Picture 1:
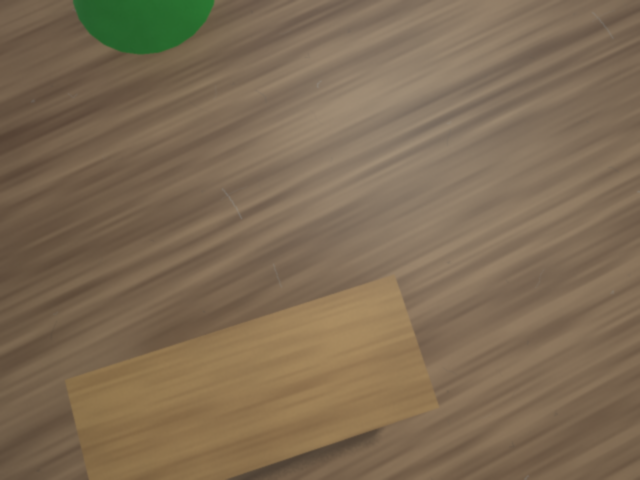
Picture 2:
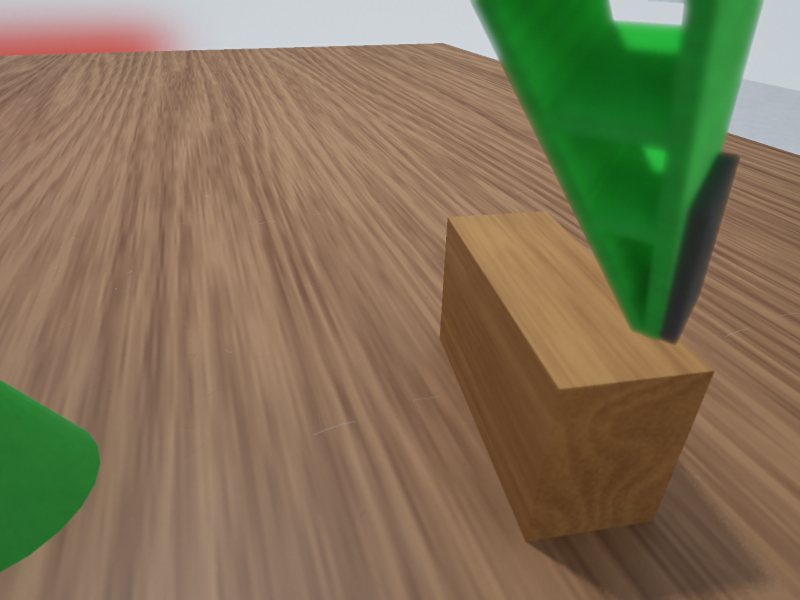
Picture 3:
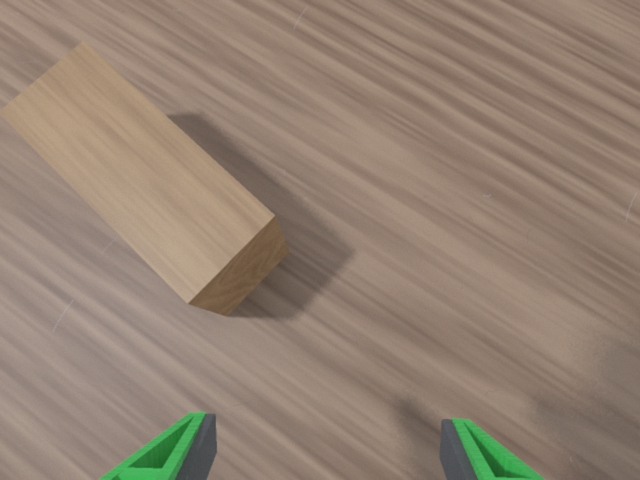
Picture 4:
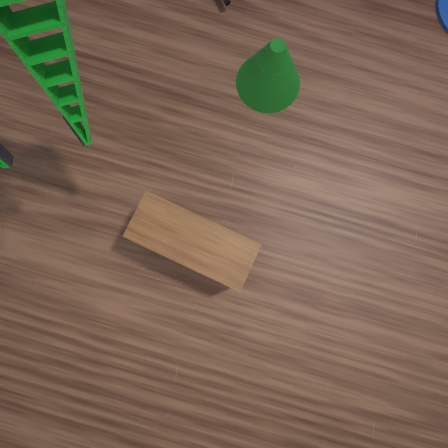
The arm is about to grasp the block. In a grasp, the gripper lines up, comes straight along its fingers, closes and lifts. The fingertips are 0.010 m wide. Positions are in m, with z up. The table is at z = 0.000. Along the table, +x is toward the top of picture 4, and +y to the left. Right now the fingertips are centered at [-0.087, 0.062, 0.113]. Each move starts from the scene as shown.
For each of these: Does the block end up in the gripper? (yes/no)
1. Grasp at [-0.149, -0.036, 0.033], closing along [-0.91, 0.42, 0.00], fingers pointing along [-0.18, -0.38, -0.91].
yes
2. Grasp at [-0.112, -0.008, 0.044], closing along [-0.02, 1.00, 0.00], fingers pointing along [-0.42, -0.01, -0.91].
no
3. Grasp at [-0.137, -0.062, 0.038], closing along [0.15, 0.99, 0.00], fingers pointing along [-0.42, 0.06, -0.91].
no
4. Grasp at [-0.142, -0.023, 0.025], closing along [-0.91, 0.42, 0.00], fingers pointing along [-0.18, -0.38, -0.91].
yes
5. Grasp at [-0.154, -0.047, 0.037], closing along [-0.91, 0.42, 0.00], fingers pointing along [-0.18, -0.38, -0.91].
yes
